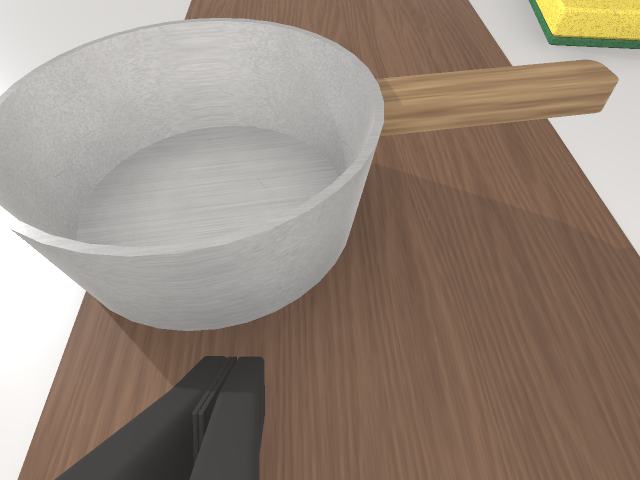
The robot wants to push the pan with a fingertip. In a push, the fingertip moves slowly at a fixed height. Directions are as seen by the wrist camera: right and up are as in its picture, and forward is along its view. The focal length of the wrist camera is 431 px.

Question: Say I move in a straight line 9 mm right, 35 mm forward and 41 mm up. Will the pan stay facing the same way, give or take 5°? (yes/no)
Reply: no

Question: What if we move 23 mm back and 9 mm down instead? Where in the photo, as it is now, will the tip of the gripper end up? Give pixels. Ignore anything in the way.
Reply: [216, 447]

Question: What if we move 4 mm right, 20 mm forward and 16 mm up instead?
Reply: [254, 328]
